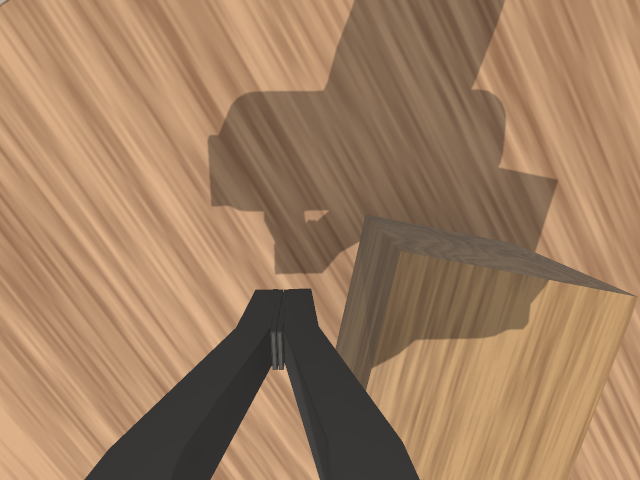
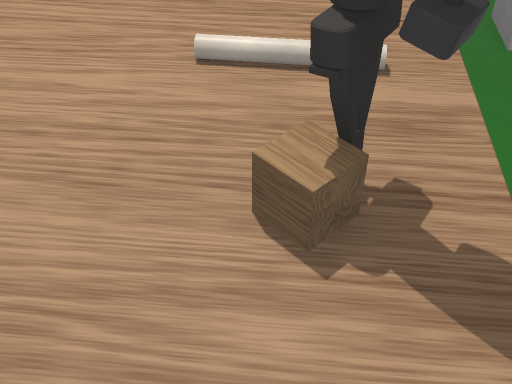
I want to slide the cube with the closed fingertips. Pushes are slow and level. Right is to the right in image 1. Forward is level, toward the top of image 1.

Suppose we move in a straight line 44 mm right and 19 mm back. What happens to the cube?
It slides, and turns counterclockwise by about 30° (seen from above).

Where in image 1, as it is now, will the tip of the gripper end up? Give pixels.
[408, 355]

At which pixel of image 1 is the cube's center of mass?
[447, 333]

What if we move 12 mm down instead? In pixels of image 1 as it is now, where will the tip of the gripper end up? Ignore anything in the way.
[286, 293]

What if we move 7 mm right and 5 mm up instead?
[305, 310]
